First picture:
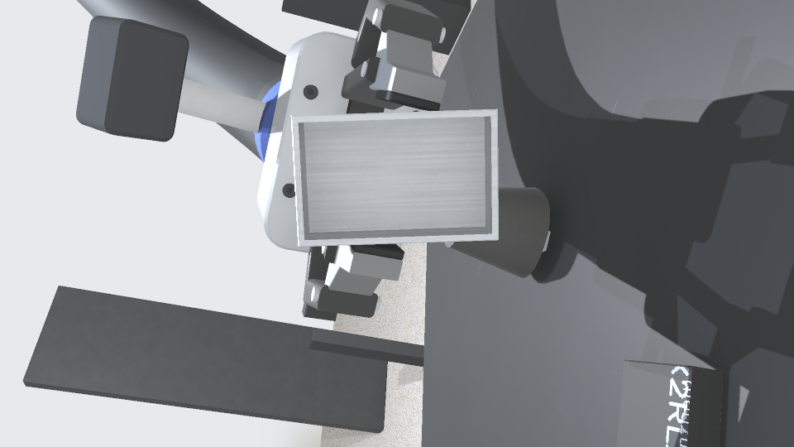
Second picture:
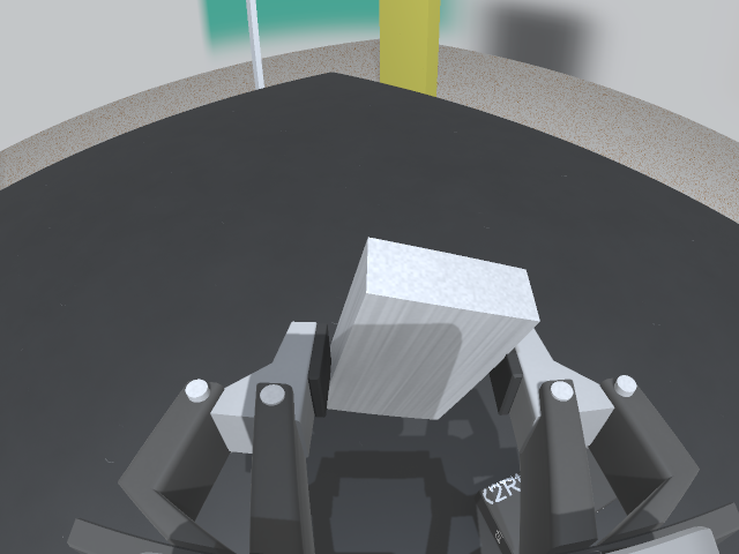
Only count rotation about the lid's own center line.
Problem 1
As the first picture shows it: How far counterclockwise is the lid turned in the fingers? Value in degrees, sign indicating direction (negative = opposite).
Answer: 15.1

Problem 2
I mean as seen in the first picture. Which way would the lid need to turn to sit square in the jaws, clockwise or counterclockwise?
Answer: Clockwise

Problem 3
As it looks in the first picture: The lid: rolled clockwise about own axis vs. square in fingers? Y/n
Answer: No

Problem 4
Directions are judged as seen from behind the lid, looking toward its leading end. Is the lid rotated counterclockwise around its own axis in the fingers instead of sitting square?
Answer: No

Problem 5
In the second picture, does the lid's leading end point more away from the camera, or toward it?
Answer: Away
